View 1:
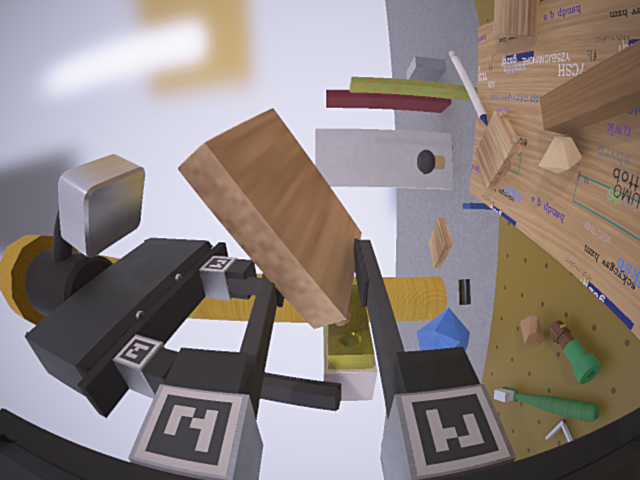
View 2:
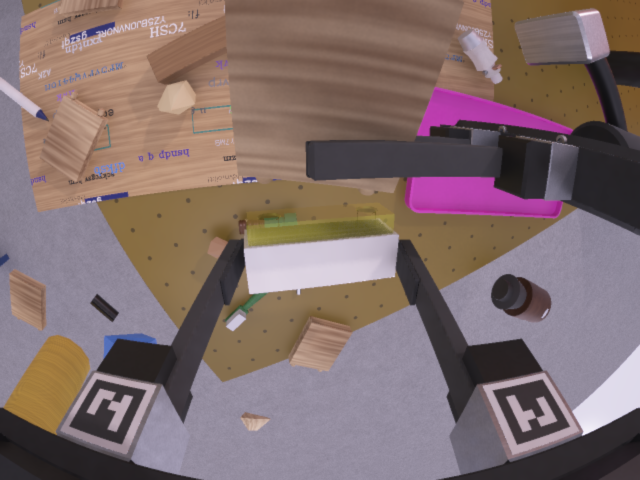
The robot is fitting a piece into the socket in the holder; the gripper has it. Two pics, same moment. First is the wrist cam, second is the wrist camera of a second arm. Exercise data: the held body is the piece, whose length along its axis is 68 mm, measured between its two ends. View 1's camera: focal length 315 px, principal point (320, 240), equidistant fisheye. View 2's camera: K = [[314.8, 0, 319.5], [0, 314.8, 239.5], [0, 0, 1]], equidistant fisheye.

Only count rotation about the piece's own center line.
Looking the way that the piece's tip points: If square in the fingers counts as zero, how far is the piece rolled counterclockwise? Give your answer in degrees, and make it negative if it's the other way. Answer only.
-14
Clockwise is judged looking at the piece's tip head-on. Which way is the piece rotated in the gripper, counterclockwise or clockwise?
counterclockwise
